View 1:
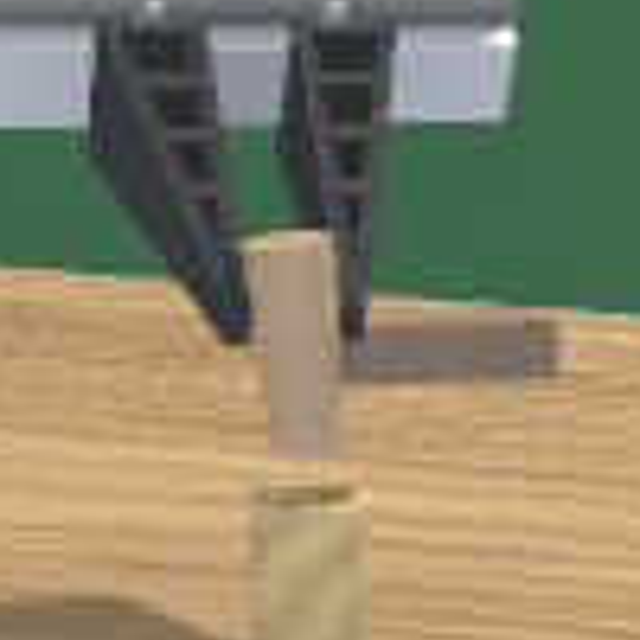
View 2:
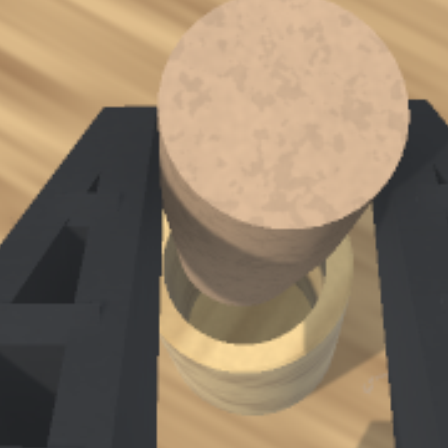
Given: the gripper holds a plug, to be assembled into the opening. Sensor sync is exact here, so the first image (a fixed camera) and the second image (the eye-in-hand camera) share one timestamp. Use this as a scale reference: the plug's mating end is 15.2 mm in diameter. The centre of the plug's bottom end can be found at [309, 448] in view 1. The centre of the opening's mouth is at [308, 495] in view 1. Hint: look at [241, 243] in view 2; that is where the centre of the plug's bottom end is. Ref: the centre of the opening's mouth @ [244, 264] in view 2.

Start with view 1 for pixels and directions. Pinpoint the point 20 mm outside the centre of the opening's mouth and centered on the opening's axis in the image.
[308, 385]
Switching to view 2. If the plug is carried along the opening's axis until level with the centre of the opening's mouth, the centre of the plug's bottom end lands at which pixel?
[243, 264]
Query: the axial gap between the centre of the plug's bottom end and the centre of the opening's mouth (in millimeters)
8.6
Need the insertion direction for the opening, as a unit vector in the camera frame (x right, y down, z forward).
[-0.04, 0.41, 0.91]
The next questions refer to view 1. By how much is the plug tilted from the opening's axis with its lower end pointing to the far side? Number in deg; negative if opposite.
1
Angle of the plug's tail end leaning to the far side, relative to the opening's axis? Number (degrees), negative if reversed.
-1
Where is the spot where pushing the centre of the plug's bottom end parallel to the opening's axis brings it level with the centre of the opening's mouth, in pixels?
[309, 495]
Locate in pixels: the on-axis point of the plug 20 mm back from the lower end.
[297, 338]
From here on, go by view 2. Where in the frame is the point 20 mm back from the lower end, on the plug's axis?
[260, 182]
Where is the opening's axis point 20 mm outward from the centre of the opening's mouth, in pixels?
[238, 211]
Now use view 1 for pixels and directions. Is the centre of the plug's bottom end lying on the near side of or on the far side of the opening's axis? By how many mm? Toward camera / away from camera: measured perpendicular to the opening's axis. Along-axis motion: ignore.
0.0 mm
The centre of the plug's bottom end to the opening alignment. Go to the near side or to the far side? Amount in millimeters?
0.0 mm
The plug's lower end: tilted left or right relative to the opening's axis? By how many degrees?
6° right
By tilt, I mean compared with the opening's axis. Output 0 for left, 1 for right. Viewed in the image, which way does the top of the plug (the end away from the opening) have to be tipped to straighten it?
1
